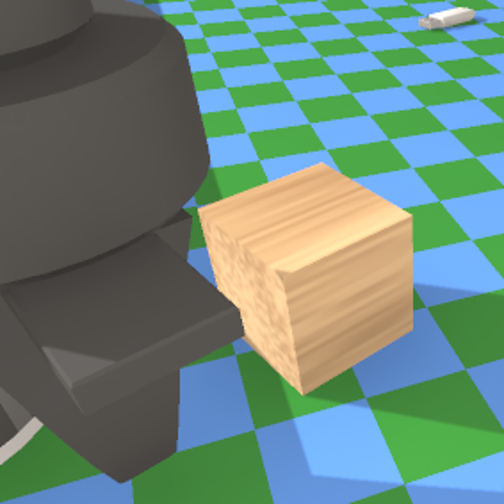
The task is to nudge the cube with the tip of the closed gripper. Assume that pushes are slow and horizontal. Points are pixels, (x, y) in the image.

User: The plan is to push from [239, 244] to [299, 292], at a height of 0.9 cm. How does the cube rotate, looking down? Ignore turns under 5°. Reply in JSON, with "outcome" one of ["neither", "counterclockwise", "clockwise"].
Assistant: {"outcome": "neither"}
